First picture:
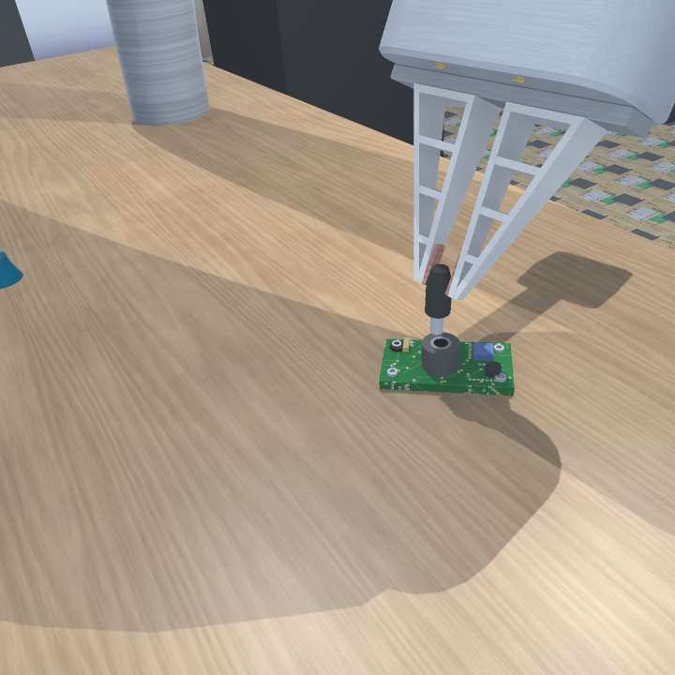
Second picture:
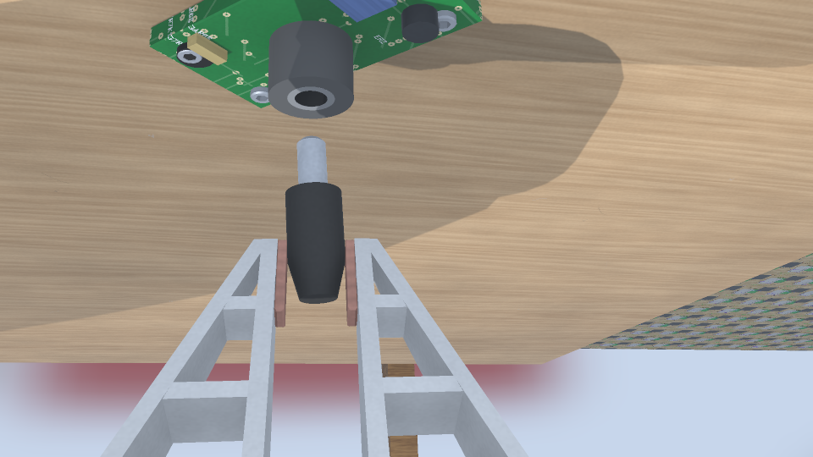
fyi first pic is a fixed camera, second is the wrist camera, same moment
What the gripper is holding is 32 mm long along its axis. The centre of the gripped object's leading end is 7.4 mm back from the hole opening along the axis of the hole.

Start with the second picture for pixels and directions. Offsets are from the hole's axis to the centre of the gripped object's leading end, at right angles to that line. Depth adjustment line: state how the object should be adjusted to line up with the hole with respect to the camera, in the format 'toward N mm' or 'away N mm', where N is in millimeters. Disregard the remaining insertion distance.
toward 3.1 mm
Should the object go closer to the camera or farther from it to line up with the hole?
Closer
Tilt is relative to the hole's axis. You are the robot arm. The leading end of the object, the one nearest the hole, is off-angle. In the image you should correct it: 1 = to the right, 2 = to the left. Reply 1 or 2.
1
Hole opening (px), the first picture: (440, 342)
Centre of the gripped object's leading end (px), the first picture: (436, 332)
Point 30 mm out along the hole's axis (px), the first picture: (442, 283)
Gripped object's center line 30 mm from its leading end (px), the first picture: (440, 271)
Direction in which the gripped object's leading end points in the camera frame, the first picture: [0.04, 0.79, 0.61]
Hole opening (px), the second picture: (311, 98)
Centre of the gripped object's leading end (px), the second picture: (311, 140)
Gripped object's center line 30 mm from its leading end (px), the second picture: (318, 290)
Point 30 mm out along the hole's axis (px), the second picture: (310, 246)
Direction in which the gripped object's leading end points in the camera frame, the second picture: [-0.08, -0.94, 0.33]
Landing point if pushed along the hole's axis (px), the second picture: (311, 106)
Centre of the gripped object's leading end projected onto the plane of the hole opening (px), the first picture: (435, 346)
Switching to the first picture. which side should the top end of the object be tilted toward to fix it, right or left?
left
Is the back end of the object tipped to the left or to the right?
right
